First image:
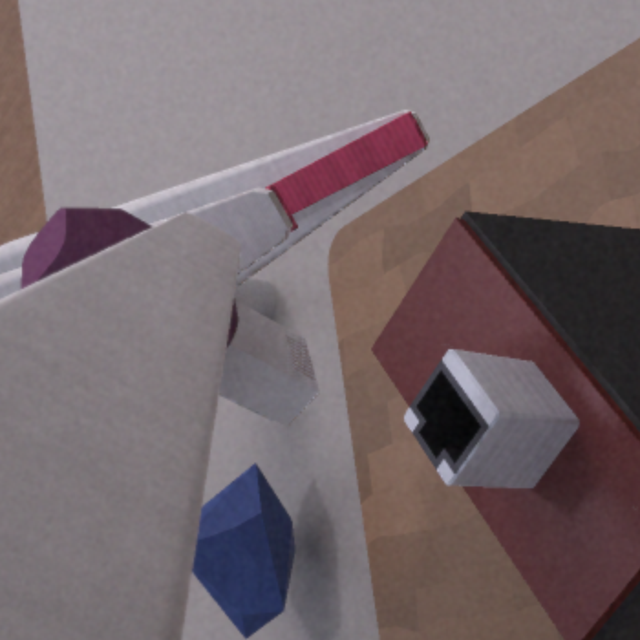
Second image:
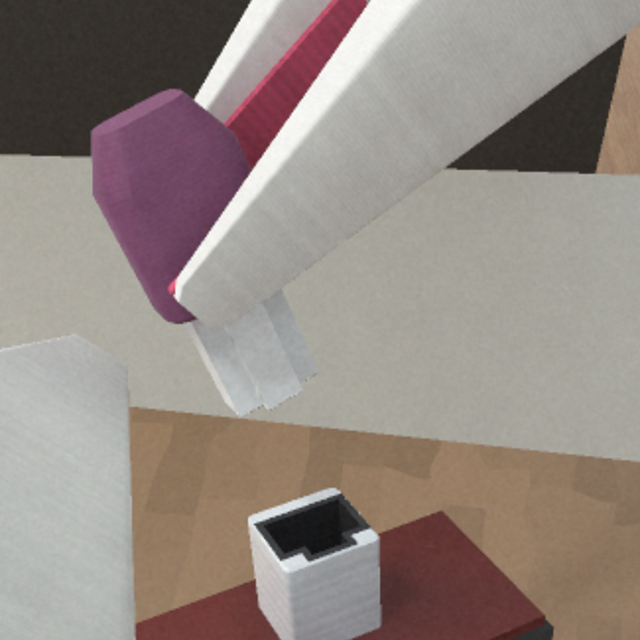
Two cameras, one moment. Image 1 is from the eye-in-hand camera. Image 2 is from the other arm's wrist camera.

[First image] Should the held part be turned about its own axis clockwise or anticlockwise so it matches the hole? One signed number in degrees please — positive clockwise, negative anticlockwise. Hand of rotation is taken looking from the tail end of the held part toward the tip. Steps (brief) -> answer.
Across its tip, its midline runs from (276, 404) to (319, 359)
Matched to the hole, that would run from (277, 405) to (319, 358)
So it's rolled about 2° clockwise
Final answer: -2
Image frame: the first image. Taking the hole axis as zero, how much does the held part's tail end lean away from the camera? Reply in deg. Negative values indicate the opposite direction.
5
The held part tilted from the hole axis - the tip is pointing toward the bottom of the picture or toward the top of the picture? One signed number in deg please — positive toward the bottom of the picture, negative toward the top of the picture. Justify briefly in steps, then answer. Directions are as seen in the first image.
Tip at (297, 382)
30 mm back along its center line: (94, 275)
If it were straight, that would be at (79, 357)
The difference has a component of 83.8 px toward the top of the picture
At about 8.74 px/mm, that's 83.8 / 8.74 = 9.6 mm
Its tail end leans asin(9.6 / 30) = 19° that way, so its tip points toward the bottom of the picture
Final answer: 19
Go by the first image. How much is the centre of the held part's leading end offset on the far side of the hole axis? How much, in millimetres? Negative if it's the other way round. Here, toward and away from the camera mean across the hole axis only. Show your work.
The first image: tip at (297, 382), hole at (448, 416)
The second image: tip at (271, 388), hole at (312, 525)
Let g be the gap along the axis, d the offset away from the first image's camera, and s the offset downward in the first image
s ≈ -2.5 mm
In the first image it looks 20.1 mm out along the axis: 0.73 g + 0.69 d + 0.01 s = 20.1
In the second image it looks 18.0 mm out along the axis: 0.78 g - 0.55 d - 0.3 s = 18.0
Solving: g = 24.4 mm, d = 3.3 mm
Final answer: 3.3
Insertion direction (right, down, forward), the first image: [0.66, 0.14, 0.74]
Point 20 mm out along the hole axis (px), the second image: (302, 409)
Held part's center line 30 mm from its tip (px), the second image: (164, 167)
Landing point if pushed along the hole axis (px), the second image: (286, 535)
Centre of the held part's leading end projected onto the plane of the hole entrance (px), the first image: (434, 397)
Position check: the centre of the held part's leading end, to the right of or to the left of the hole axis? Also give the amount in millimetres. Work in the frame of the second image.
Left, 3.8 mm
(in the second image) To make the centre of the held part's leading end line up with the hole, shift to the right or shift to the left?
Right
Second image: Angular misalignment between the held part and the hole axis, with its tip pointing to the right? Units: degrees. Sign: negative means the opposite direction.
19
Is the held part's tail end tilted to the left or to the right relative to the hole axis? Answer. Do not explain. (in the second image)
Left
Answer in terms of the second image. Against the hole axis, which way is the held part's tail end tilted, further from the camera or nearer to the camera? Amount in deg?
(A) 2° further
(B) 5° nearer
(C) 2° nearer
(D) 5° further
D
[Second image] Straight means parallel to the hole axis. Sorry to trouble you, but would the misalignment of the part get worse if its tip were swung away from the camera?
No
